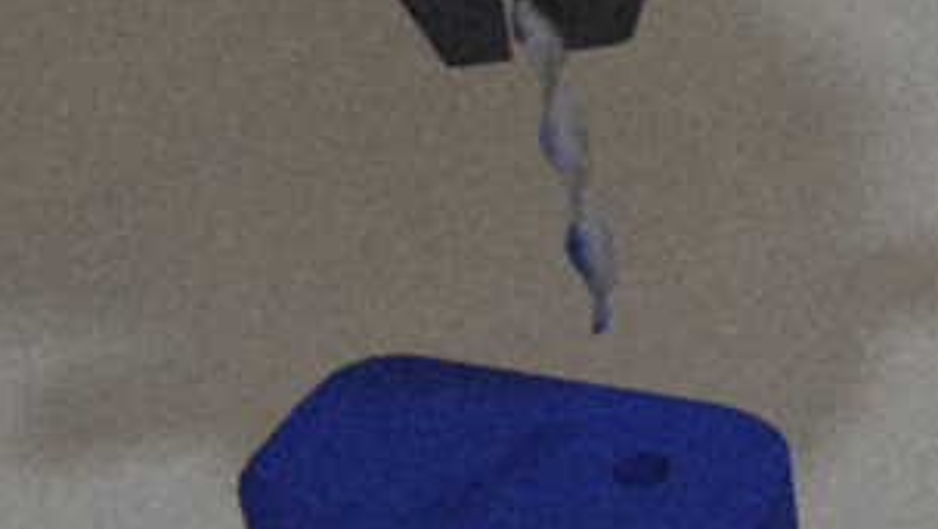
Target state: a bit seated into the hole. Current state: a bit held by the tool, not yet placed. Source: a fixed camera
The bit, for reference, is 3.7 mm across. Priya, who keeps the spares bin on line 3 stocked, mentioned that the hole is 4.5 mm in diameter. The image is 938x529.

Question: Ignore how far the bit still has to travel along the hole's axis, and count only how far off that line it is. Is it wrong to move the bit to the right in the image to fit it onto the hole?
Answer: No
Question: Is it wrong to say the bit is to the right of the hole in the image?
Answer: Yes
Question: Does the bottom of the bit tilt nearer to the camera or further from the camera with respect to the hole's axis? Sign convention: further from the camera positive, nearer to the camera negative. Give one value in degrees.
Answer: 0
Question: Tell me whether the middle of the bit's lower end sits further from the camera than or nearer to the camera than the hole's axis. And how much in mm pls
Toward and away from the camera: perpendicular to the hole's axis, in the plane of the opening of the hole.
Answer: Further, 10 mm
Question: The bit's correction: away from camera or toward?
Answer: Toward the camera.
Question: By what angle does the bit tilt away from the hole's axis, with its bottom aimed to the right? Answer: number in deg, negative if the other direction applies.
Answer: +3
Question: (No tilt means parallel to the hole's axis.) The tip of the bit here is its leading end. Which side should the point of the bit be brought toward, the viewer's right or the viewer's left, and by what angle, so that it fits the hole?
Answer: The viewer's left, 3°
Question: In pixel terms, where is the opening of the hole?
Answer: [640, 470]
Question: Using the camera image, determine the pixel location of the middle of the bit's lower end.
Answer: [607, 320]
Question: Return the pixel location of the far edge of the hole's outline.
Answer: [637, 452]
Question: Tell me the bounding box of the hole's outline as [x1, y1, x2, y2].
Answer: [610, 452, 670, 488]
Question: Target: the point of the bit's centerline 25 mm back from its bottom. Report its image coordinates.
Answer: [539, 32]
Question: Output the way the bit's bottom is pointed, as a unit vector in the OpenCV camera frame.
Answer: [0.10, 0.80, 0.60]
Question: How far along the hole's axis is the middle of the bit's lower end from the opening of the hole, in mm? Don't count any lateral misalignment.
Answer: 7 mm
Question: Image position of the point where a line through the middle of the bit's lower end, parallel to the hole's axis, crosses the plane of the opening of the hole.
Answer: [619, 393]
